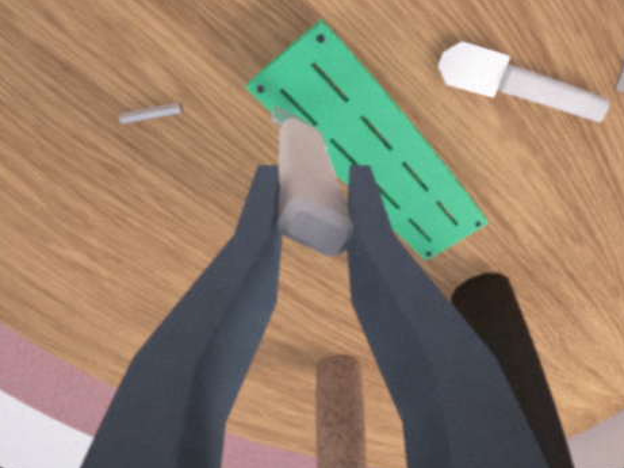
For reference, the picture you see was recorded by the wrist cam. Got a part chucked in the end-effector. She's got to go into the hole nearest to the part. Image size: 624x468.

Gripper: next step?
Swing the part's rear end 2.9 degrees left and 16.8 degrees farther from the camera, pivoting on its tip. Twist it 18.1 degrees clockwise, as seen from its rear end. Shift the part 0.8 mm right and 2.7 mm closer to the camera. Then guide it straight in.
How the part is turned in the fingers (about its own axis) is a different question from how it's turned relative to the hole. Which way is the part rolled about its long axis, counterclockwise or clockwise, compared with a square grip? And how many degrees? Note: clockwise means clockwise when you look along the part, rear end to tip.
30.0 degrees clockwise
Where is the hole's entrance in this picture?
(299, 107)
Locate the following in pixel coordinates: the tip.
(296, 115)
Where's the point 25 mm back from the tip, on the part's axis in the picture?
(298, 126)
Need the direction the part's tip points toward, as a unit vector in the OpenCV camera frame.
[-0.07, -0.28, 0.96]
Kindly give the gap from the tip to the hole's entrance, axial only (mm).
3.8
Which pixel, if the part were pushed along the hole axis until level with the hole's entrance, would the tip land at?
(297, 112)
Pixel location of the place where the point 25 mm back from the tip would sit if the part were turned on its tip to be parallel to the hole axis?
(294, 142)
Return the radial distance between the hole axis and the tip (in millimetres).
2.8
